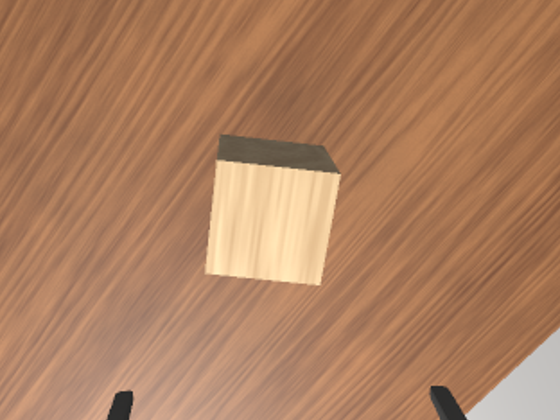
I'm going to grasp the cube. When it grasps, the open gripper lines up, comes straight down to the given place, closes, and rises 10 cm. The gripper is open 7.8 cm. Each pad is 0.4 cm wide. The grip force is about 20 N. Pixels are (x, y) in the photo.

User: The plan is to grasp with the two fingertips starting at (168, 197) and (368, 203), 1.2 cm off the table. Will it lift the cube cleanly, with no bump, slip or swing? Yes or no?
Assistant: Yes
